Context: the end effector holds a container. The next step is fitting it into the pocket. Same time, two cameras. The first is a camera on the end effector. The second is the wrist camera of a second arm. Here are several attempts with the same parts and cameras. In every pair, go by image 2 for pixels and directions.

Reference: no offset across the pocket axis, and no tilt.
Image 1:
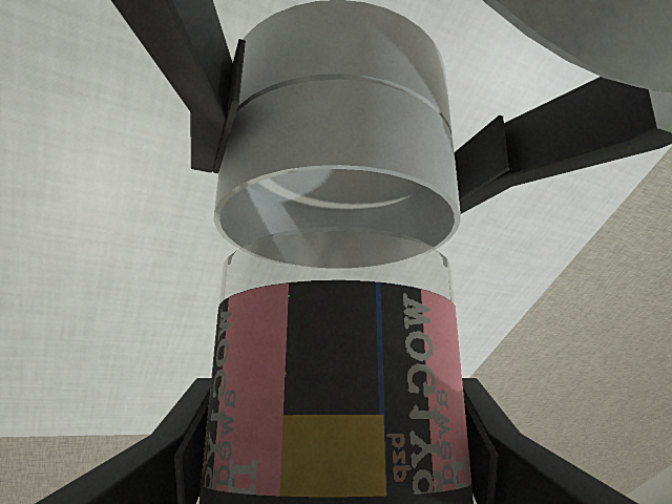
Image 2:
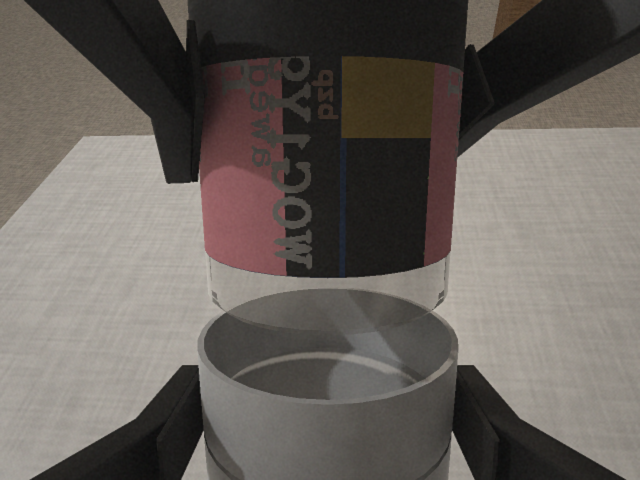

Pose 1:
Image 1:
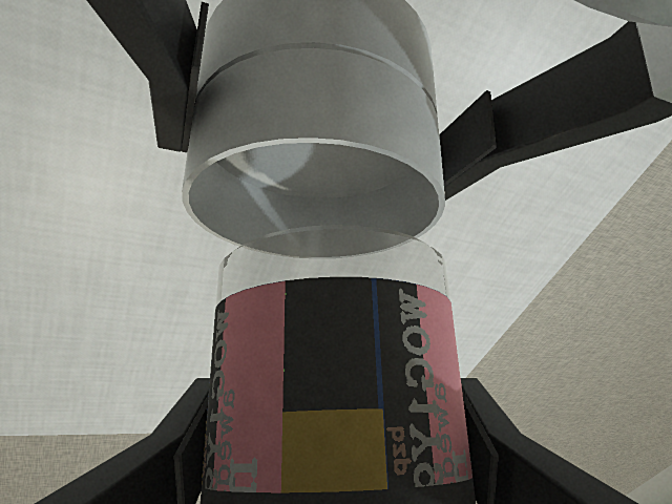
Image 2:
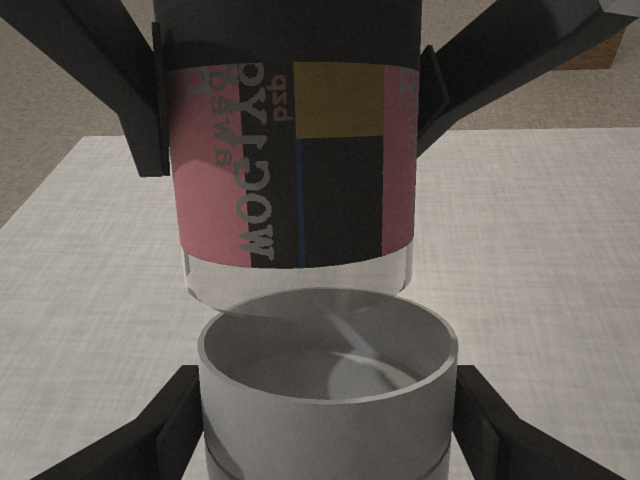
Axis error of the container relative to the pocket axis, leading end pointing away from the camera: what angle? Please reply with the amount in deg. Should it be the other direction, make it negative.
2

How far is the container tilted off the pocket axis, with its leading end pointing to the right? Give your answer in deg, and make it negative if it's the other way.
1

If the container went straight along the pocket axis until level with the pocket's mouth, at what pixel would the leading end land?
x=301, y=319

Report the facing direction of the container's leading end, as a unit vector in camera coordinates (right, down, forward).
[0.02, 0.96, 0.27]

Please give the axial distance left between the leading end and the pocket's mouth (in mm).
12.6 mm

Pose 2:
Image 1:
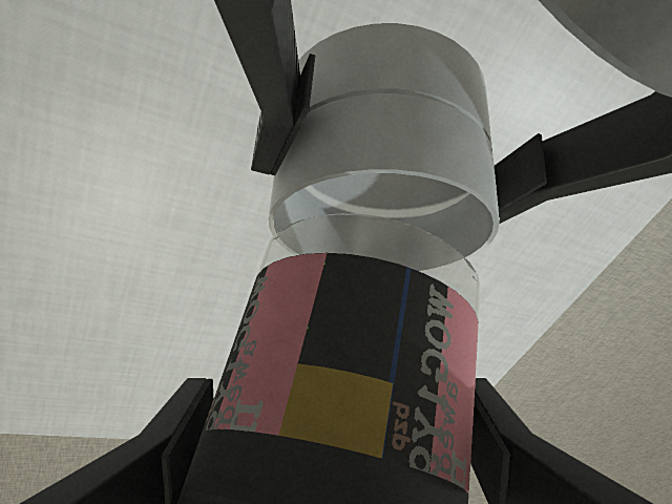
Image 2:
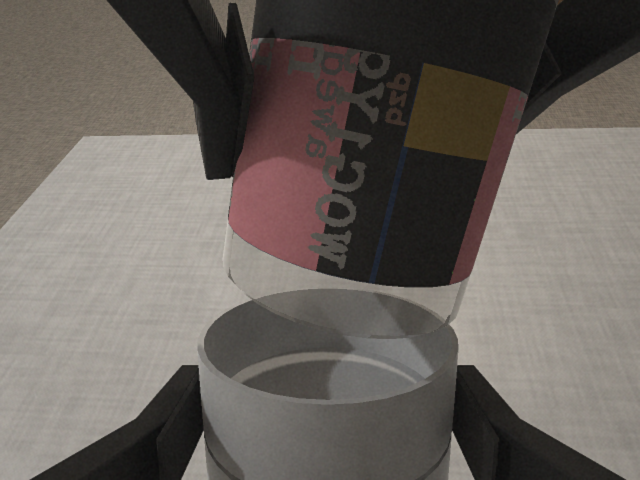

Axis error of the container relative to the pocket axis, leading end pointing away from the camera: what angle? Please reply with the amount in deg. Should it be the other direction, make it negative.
4

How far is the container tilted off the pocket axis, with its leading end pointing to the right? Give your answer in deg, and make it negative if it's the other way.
-11

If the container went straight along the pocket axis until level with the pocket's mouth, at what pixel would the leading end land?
x=339, y=329

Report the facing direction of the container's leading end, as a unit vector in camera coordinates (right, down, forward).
[-0.19, 0.93, 0.30]

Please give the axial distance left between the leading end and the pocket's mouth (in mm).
13.9 mm

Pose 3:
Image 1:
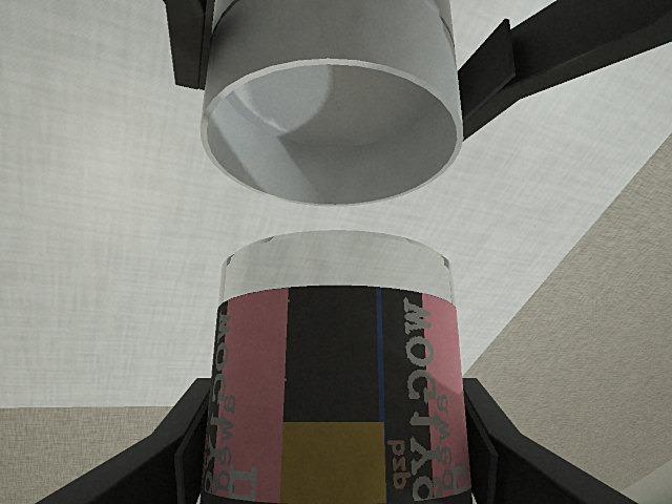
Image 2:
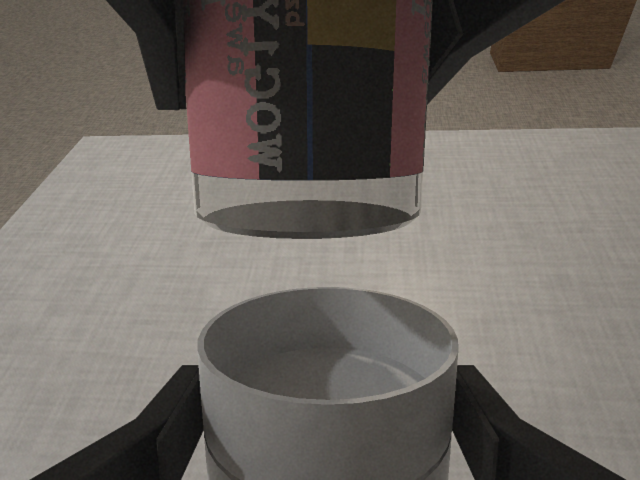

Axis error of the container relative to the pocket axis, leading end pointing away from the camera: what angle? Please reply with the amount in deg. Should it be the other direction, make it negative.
0

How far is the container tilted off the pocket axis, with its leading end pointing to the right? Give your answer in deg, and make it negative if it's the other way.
0

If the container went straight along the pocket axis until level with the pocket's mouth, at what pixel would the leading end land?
x=310, y=312

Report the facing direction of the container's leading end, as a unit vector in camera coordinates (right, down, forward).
[0.00, 0.97, 0.24]

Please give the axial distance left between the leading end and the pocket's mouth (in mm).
28.9 mm

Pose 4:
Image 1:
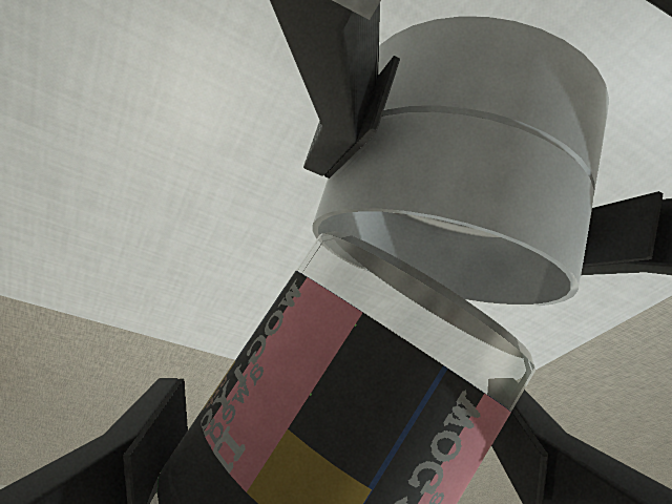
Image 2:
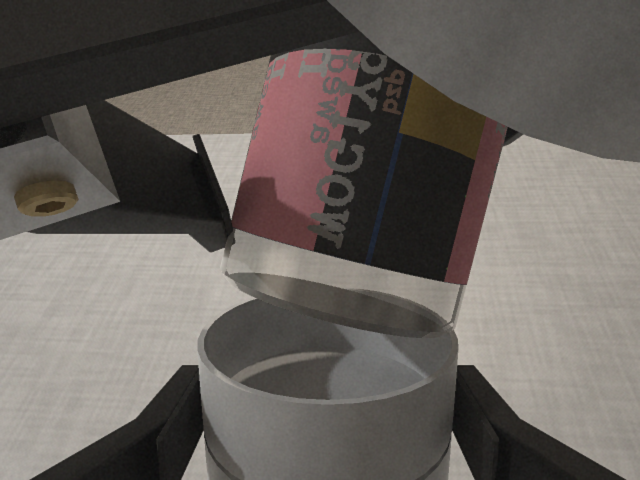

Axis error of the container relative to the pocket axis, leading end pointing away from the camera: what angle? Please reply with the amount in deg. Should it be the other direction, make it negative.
-12

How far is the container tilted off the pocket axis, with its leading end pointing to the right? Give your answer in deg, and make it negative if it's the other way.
-14

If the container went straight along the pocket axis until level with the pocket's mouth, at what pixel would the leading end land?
x=335, y=332

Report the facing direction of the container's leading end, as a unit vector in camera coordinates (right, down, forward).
[-0.24, 0.97, 0.03]

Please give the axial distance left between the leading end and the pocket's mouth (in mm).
9.0 mm
